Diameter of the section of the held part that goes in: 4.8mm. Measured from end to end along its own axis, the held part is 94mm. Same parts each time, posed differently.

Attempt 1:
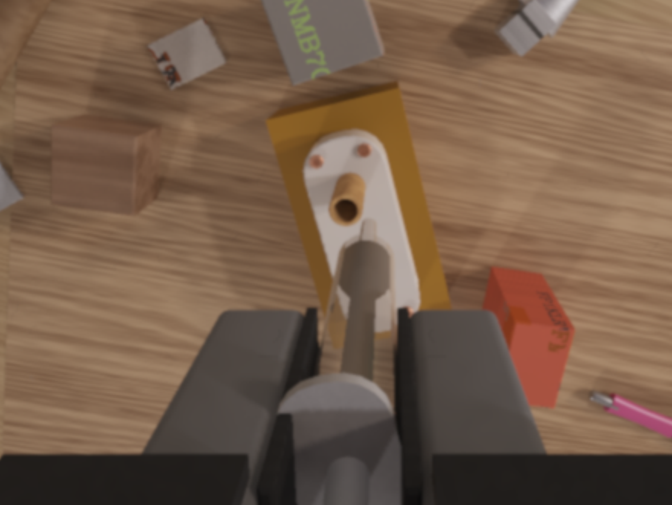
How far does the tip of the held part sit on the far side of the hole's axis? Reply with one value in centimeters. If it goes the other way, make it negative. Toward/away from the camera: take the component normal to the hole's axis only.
-0.1
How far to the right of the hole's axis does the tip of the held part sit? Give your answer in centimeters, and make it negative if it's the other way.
0.7
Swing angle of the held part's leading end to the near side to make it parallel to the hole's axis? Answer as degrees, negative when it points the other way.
0.0
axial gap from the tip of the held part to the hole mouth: 1.1 cm

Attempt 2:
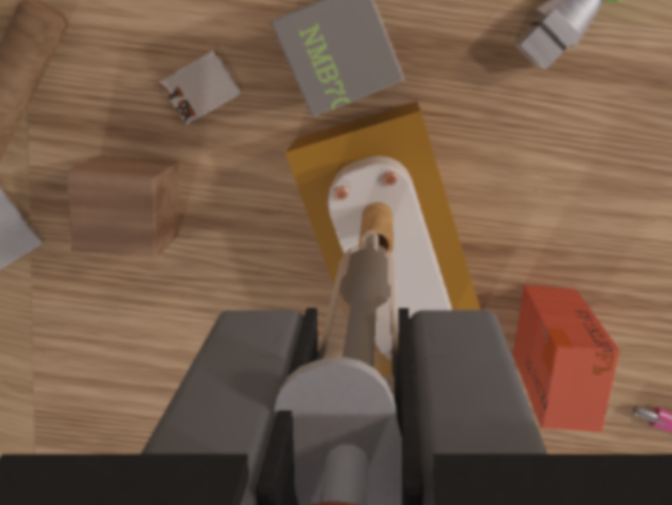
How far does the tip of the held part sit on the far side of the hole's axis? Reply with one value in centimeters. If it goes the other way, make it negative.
-0.3
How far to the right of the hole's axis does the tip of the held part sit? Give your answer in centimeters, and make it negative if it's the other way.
-0.2
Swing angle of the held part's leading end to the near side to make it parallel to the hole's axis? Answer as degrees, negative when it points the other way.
3.5
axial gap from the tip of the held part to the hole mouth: 0.3 cm

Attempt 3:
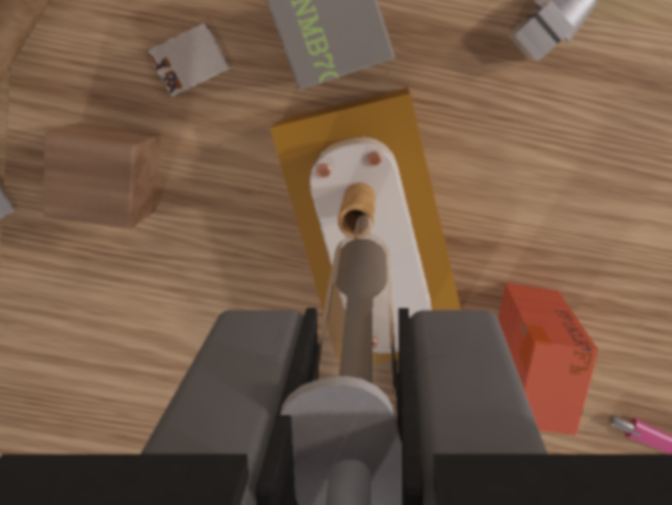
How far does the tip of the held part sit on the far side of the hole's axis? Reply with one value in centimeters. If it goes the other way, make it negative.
-0.1
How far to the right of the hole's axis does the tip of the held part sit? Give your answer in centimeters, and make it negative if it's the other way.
0.2
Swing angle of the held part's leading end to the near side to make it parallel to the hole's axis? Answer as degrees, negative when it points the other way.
-2.5
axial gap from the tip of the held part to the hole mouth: 0.1 cm

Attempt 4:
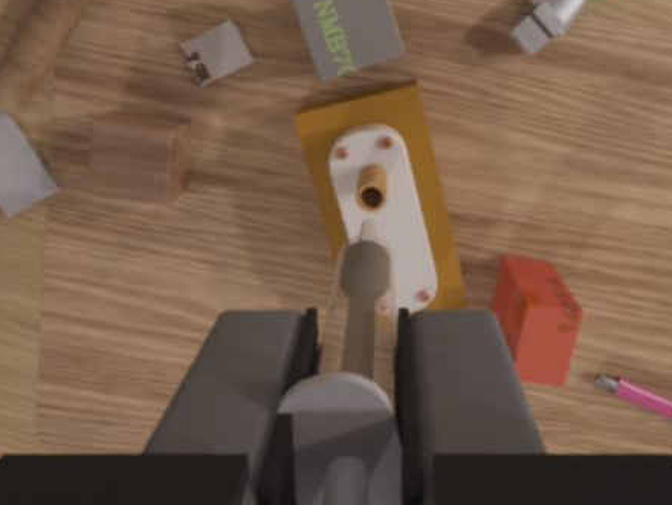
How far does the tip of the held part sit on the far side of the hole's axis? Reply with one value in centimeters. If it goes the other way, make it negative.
0.0
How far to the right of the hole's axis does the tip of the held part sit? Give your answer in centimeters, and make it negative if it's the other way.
0.0
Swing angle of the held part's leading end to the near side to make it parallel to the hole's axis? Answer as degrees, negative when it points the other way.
0.0
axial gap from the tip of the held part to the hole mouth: 2.2 cm

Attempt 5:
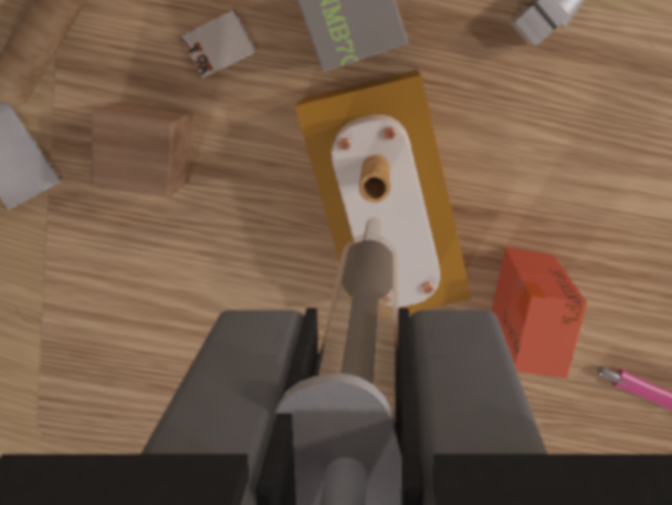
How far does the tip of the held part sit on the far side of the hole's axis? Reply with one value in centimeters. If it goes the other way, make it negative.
0.3
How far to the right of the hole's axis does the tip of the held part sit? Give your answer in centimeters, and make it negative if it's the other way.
0.0
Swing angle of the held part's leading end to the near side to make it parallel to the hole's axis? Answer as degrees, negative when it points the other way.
-0.1
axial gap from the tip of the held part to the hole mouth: 2.2 cm

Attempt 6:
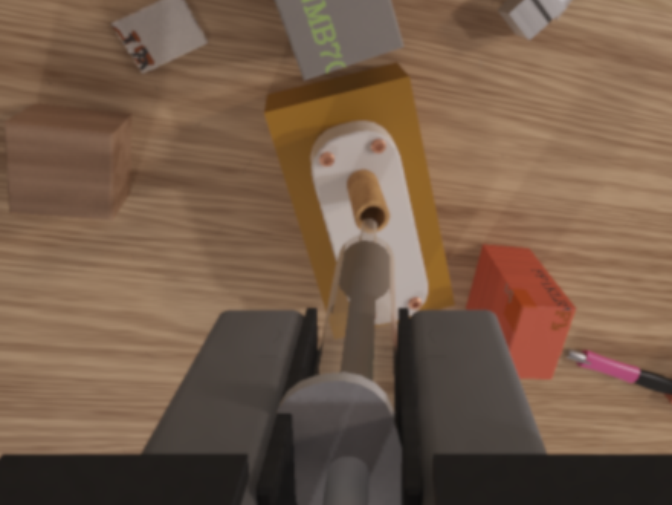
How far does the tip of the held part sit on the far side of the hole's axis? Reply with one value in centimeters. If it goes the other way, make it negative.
0.1
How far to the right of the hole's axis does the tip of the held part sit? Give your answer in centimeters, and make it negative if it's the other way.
-0.1
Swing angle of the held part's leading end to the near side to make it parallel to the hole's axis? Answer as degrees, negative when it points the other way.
9.3
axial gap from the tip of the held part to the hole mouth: 0.2 cm

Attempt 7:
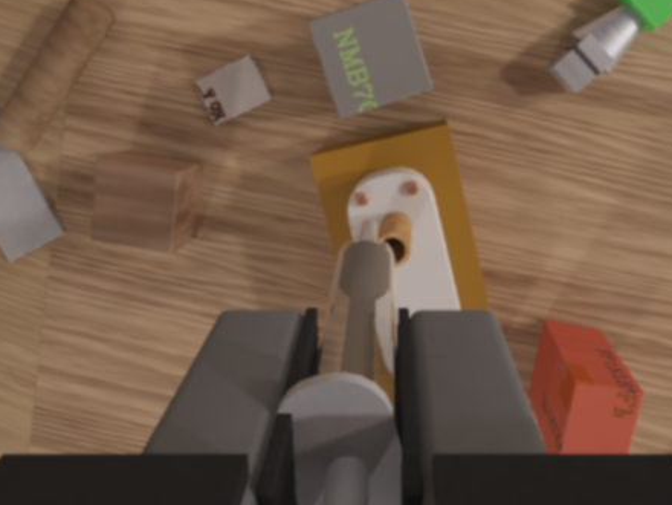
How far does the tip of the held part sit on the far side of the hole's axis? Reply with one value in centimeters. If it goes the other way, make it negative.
-0.5
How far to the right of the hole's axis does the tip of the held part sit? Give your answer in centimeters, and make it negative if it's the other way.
-0.7
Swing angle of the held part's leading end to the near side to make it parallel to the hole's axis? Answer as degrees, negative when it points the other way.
-4.3
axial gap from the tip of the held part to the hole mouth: 0.0 cm

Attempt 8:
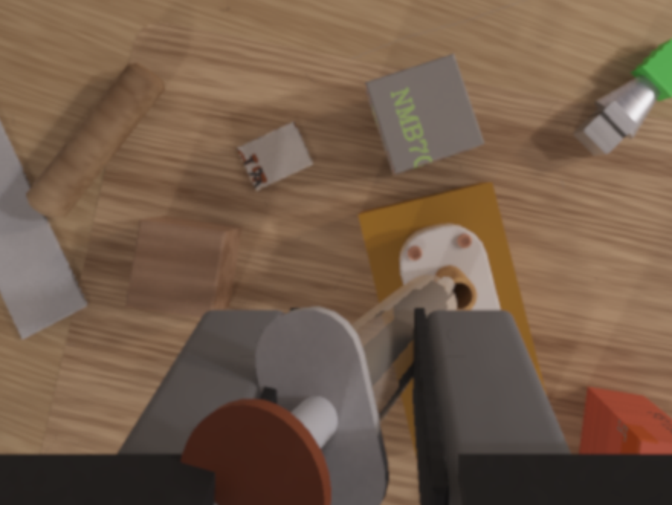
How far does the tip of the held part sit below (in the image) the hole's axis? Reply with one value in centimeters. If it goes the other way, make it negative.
-0.3
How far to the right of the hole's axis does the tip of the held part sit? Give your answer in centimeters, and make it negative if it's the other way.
-0.4
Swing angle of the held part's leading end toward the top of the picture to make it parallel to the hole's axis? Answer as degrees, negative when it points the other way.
-1.4
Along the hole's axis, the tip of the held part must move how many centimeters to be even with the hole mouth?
Can't tell exactly from nearly end-on: about 0 to 0.8 cm. A look from the side would help.
